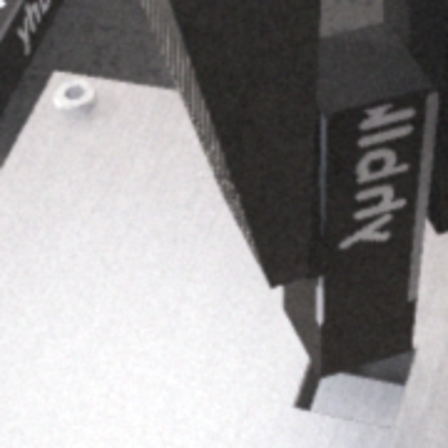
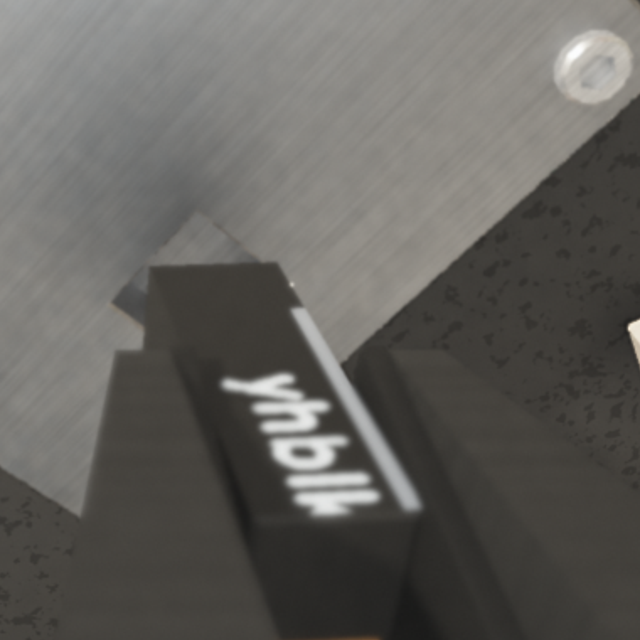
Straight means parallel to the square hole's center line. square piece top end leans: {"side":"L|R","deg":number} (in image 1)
{"side":"R","deg":3}
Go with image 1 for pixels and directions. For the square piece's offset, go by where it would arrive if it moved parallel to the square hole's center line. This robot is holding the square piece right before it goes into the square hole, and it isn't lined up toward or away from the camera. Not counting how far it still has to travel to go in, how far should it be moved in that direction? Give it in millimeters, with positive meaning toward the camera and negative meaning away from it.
+1.0 mm
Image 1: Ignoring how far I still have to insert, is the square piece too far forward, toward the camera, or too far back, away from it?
It's too far back.
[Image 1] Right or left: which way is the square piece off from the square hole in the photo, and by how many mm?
Left, 1.0 mm
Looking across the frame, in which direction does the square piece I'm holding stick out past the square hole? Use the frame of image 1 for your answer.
To the left.
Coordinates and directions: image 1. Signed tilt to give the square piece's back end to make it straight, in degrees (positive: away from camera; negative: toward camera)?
-3°
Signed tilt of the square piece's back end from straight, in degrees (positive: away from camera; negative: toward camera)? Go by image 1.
+3°
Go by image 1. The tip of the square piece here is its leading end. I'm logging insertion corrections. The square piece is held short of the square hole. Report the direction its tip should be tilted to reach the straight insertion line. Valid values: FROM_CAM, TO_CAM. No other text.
FROM_CAM
